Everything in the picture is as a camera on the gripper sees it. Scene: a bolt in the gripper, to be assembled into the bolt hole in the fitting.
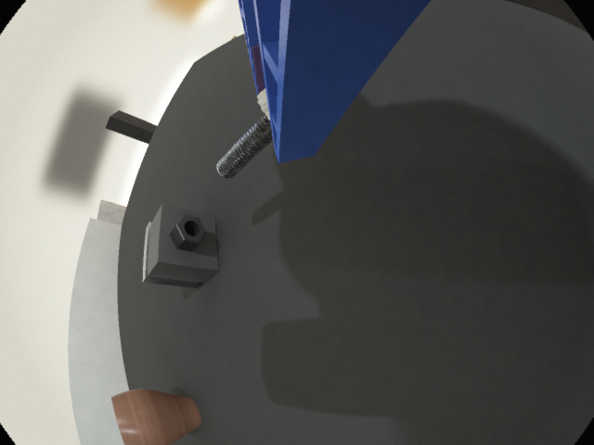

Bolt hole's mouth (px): (192, 228)
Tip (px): (225, 170)
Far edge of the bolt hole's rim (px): (196, 223)
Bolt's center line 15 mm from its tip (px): (251, 143)
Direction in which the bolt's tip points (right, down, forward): [-0.73, 0.43, 0.53]
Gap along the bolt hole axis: 42 mm
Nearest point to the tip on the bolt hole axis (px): (240, 177)
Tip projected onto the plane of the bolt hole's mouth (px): (179, 225)
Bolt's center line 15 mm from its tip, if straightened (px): (251, 142)

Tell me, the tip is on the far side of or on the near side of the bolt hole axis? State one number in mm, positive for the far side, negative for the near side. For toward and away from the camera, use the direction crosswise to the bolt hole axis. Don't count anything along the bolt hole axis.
-4
